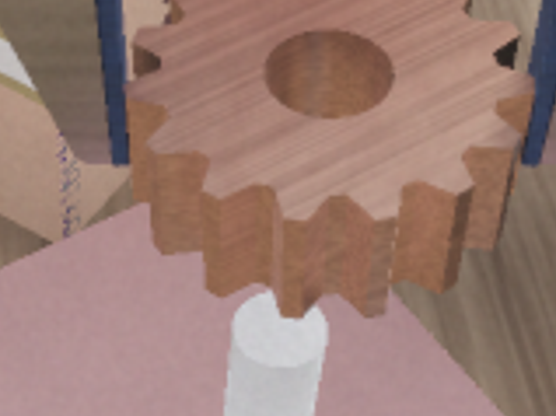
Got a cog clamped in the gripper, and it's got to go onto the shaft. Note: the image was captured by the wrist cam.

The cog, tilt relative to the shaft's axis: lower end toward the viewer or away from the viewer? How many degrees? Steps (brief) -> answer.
If it were straight, the cog would be seen about 44° from end-on
It's seen about 46° from end-on
Its top leans 46 - 44 = 2° away from the viewer, so its lower end points toward the viewer
So: 2 degrees toward

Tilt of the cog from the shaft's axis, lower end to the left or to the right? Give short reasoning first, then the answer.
Lower end at [322, 176]
10 mm back along its center line: [327, 89]
If it were straight, that would be at [335, 93]
The difference has a component of 8.0 px to the left
At about 11.58 px/mm, that's 8.0 / 11.58 = 0.7 mm
Its top leans asin(0.7 / 10) = 4° that way, so its lower end points to the right
So: Right
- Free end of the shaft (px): [280, 329]
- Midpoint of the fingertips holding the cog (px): [324, 148]
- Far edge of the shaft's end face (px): [285, 292]
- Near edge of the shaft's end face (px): [274, 367]
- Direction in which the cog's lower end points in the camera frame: [0.00, 0.52, 0.85]
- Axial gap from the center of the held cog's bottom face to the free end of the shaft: 21.8 mm
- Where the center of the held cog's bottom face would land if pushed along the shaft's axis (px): [299, 325]
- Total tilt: 4 degrees
